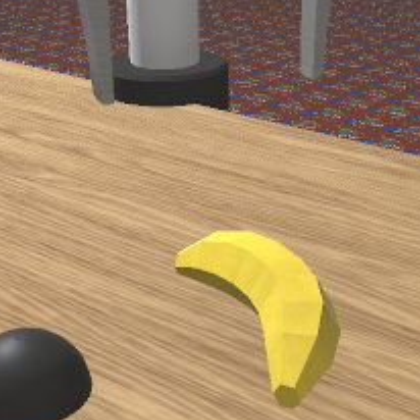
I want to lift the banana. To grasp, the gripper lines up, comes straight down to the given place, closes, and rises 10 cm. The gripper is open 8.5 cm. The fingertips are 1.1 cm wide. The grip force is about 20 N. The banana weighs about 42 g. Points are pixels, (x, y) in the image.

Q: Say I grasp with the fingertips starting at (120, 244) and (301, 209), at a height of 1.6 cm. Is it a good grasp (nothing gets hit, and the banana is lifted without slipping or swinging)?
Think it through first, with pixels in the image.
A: Way in: clear.
Between the pads: nothing. They close 0.4 cm to the side of it.
Answer: No
